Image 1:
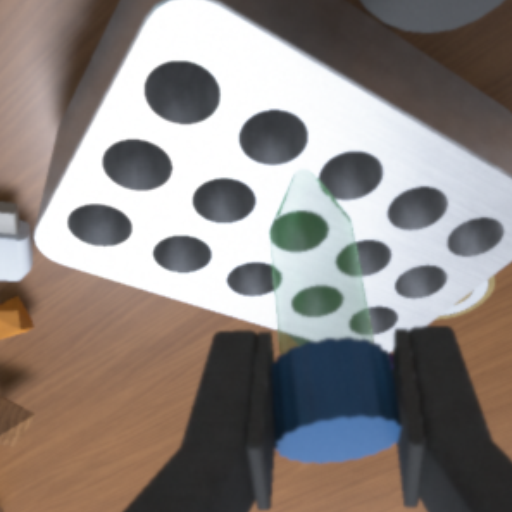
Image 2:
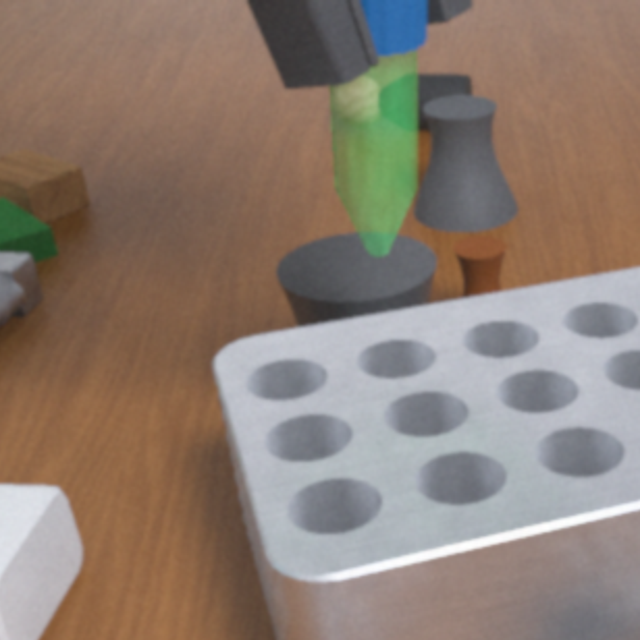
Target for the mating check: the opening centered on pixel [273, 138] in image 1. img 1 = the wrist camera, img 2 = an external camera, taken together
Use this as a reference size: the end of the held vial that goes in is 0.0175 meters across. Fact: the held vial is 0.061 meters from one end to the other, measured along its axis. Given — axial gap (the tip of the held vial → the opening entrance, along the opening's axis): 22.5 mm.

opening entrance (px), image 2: (396, 358)
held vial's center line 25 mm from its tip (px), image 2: (374, 144)
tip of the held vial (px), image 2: (377, 251)
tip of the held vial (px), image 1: (302, 175)
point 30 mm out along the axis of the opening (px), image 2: (384, 235)
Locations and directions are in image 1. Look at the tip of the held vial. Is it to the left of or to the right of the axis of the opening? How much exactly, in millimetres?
5.8 mm right
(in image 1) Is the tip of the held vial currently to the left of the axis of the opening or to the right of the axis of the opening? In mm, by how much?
5.8 mm right
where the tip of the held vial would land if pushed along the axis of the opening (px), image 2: (387, 340)
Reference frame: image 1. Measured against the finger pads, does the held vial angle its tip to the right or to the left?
left
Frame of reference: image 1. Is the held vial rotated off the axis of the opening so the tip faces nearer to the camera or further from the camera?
nearer
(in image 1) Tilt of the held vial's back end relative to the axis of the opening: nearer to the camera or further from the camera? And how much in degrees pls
5° further
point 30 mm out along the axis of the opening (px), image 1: (283, 224)
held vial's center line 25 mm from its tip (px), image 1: (315, 266)
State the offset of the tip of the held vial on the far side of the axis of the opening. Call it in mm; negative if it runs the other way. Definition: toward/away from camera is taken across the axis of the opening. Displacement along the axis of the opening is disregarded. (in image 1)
-6.9
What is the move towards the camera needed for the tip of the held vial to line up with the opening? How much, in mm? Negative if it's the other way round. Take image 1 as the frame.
-6.9
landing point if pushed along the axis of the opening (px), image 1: (293, 113)
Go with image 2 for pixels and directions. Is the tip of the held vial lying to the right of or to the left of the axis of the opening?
left
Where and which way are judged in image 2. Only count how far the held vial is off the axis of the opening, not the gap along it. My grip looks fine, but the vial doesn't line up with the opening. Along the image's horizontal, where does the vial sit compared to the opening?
To the left of it.
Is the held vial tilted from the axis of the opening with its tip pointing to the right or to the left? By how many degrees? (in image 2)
4° left
